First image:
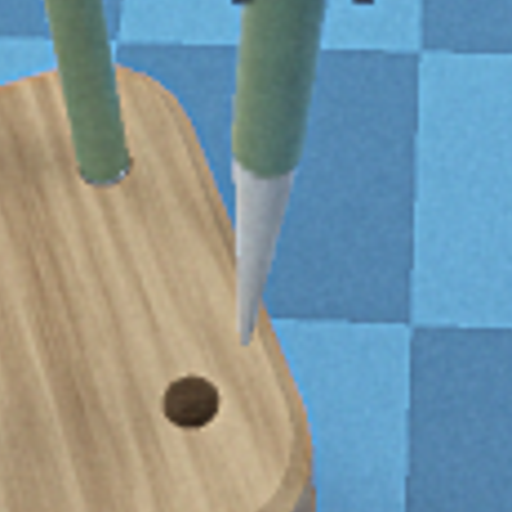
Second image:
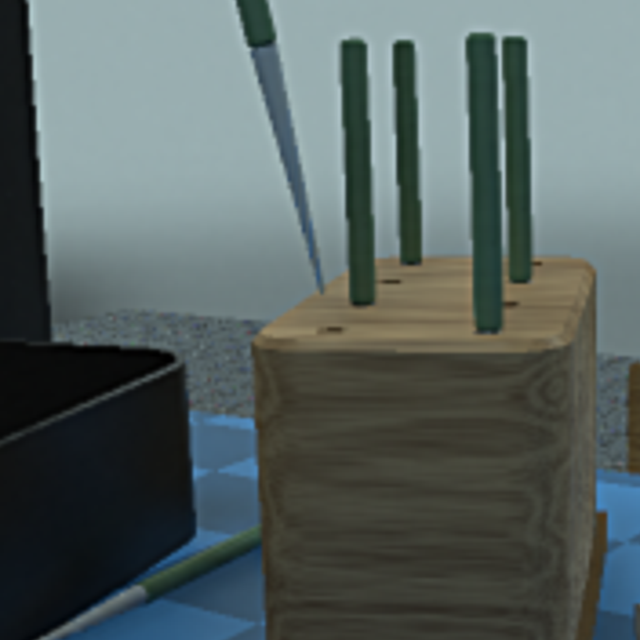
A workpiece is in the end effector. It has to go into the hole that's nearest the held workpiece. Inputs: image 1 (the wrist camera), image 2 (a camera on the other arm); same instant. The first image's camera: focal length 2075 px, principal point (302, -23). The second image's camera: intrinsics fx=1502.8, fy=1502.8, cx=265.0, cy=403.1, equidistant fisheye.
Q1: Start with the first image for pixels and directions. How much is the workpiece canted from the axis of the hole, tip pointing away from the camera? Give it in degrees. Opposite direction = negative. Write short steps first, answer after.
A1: If it were straight, the workpiece would be seen about 28° from end-on
It's seen about 18° from end-on
Its top leans 28 - 18 = 10° nearer to the camera, so its tip points further from the camera
So: 10
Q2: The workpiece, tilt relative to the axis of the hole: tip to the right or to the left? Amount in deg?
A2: 4° left
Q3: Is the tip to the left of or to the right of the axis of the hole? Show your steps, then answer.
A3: Tip at (244, 341), hole at (190, 402)
Gap along the axis ≈ 8.2 mm
Pushed straight in, it lands at (248, 381)
Its miss has a component of 60.2 px to the right
Scale that way ≈ 9.93 px/mm
Offset = 60.2 / 9.93 = 6.1 mm
So: right
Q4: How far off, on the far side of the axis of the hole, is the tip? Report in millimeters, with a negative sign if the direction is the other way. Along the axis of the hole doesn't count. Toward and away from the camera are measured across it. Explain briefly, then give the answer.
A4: The first image: tip at (244, 341), hole at (190, 402)
The second image: tip at (323, 293), hole at (331, 330)
Let g be the gap along the axis, d the offset away from the first image's camera, and s the offset to the right in the first image
s ≈ 6.1 mm
In the first image it looks 4.8 mm out along the axis: 0.45 g + 0.89 d - 0.03 s = 4.8
In the second image it looks 7.0 mm out along the axis: 0.98 g - 0.08 d - 0.16 s = 7.0
Solving: g = 8.3 mm, d = 1.4 mm
So: 1.4
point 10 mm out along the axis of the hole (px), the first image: (183, 354)
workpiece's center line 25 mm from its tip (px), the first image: (255, 249)
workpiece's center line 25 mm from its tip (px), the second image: (291, 162)
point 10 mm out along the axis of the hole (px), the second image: (329, 278)
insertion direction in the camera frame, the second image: [0.05, 0.97, 0.22]
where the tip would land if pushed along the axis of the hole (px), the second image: (324, 336)
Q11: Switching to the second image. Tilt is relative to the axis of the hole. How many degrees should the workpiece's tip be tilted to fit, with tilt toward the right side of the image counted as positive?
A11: -11°
